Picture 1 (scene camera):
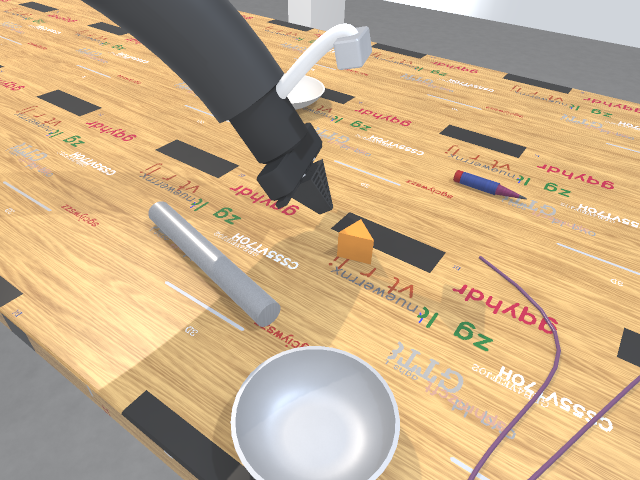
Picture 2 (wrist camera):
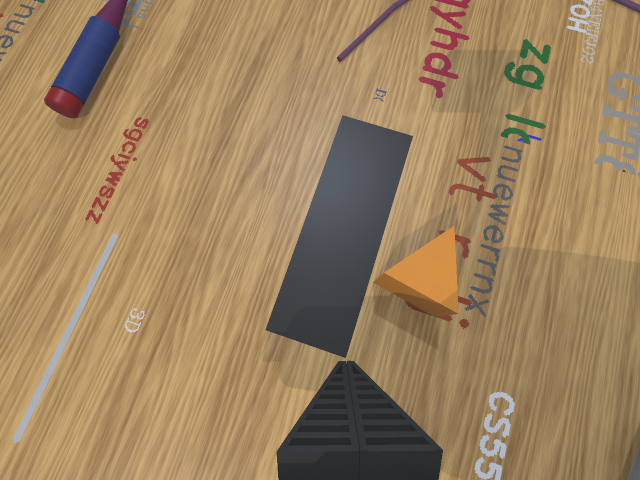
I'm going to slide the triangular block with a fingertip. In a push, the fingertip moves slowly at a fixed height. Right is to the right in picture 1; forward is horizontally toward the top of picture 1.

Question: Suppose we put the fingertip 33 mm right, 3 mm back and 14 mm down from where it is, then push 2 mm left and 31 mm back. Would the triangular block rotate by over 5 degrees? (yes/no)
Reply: yes
